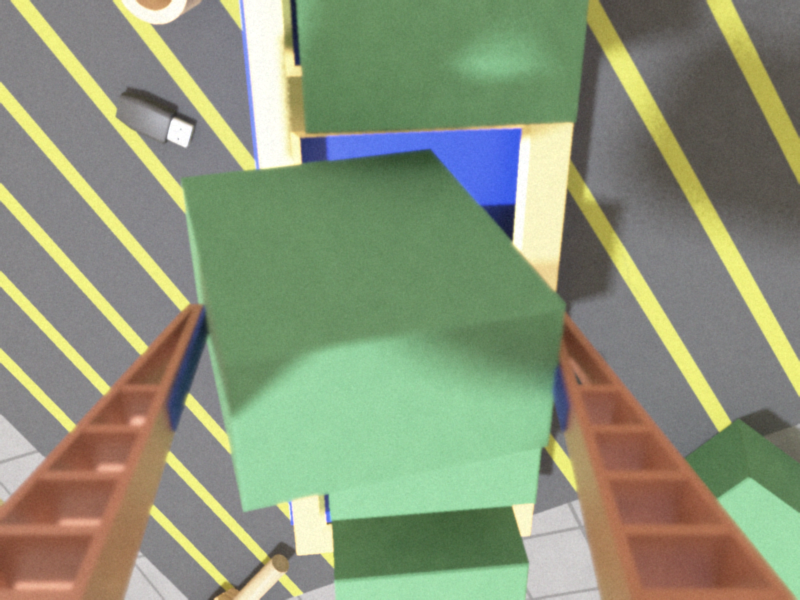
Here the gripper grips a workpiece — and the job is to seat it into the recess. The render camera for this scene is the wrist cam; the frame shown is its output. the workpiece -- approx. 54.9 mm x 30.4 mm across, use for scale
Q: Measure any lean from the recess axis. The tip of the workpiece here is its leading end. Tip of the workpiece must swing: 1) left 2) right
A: 2

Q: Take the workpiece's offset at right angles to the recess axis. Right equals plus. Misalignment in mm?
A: -25.4 mm

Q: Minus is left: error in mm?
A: -25.4 mm

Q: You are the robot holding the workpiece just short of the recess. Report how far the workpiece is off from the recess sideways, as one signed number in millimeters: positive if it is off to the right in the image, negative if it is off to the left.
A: -25.4 mm

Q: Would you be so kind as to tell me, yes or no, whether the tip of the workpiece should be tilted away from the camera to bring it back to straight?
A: Yes

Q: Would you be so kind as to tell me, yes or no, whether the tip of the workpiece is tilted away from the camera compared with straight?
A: No

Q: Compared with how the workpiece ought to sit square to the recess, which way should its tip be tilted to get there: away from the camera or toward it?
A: Away from the camera

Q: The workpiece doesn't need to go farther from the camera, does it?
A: Yes, it does.
